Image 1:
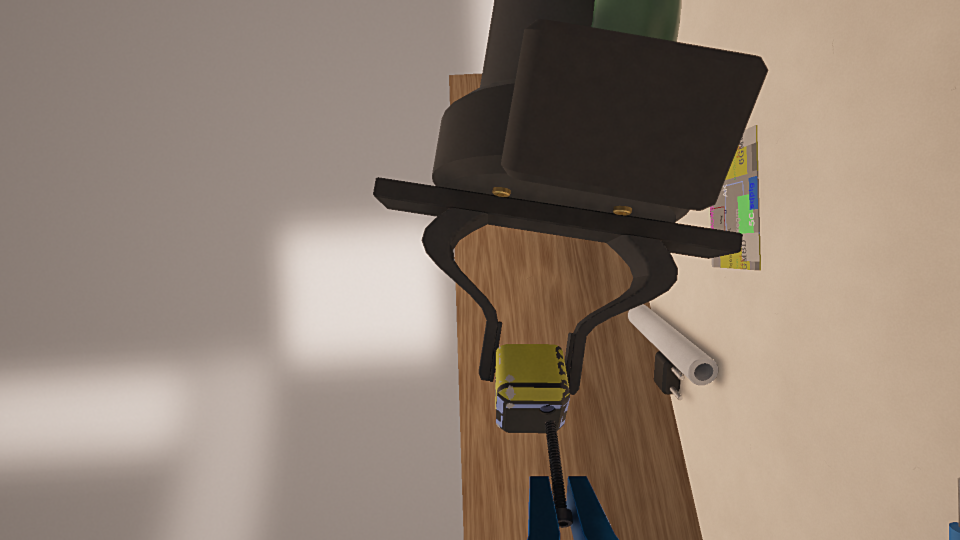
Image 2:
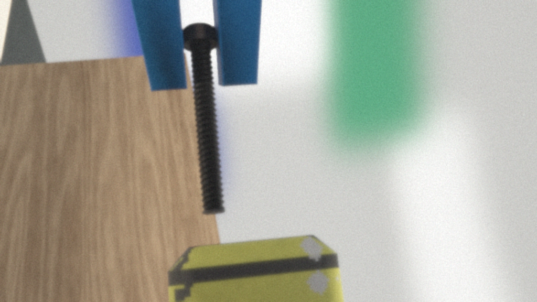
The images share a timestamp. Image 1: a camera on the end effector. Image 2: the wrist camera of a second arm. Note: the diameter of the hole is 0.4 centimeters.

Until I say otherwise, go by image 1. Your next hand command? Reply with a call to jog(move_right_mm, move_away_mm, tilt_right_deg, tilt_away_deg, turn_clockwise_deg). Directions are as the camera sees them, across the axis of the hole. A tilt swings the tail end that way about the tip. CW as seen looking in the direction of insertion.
jog(-0.4, 0.1, 0, 0, 0)
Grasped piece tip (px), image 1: (550, 423)
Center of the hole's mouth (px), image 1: (547, 410)
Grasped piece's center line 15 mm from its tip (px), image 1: (557, 479)
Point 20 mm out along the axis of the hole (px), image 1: (556, 483)
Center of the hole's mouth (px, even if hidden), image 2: (219, 246)
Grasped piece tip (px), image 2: (213, 213)
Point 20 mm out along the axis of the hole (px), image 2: (206, 93)
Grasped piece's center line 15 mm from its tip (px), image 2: (204, 99)
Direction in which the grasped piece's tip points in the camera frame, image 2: [0.11, 0.97, -0.23]
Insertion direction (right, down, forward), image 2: [0.11, 0.97, -0.24]
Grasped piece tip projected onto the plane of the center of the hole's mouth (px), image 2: (216, 246)
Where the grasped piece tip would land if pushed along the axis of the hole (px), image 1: (548, 409)
